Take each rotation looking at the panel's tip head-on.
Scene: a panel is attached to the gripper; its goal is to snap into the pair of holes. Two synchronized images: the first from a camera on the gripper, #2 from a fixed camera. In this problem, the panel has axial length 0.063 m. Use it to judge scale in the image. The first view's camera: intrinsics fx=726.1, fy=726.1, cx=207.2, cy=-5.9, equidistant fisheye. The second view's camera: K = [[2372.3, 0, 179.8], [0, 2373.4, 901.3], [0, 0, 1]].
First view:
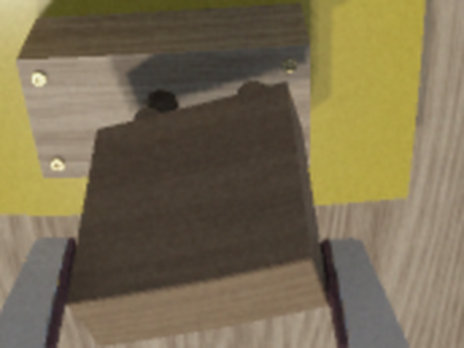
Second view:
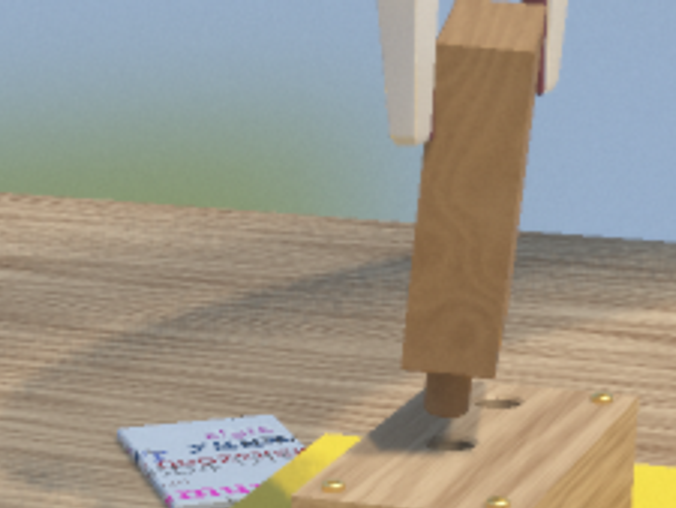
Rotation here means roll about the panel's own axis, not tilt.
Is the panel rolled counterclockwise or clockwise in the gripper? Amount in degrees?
Clockwise, 18°

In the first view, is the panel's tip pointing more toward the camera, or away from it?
Away

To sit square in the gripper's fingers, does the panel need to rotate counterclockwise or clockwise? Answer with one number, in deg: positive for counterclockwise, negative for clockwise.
18
